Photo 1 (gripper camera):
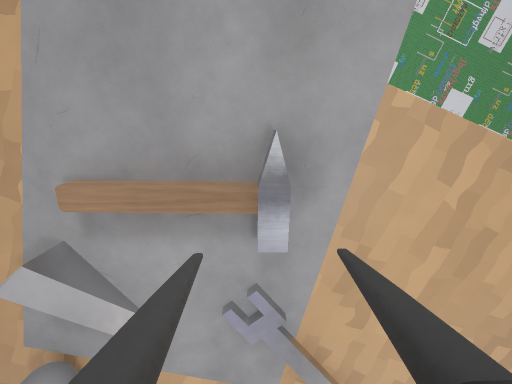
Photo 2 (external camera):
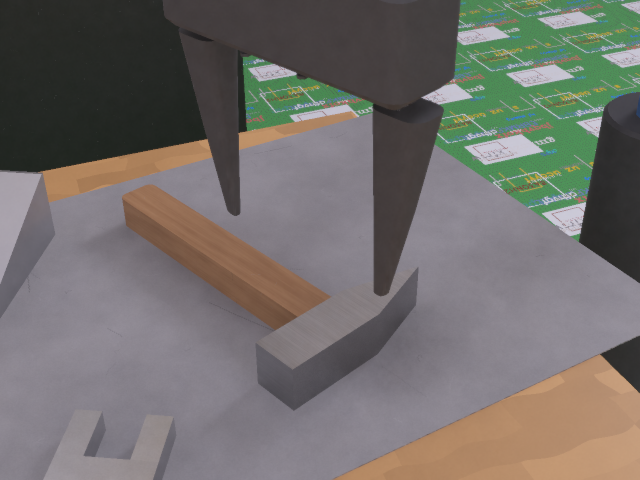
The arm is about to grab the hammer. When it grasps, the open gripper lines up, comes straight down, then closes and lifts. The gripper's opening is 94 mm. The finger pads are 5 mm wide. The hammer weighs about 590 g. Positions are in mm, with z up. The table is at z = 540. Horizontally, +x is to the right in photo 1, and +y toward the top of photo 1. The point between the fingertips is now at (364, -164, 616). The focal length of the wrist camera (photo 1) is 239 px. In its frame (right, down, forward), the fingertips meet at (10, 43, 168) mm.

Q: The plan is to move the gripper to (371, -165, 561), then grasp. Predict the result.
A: It's held firmly, and lifts cleanly.

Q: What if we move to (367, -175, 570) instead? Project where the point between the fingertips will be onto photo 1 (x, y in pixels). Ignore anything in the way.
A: (270, 237)

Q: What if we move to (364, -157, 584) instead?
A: (267, 225)

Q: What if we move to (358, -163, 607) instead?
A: (261, 245)

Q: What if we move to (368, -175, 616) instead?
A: (275, 266)
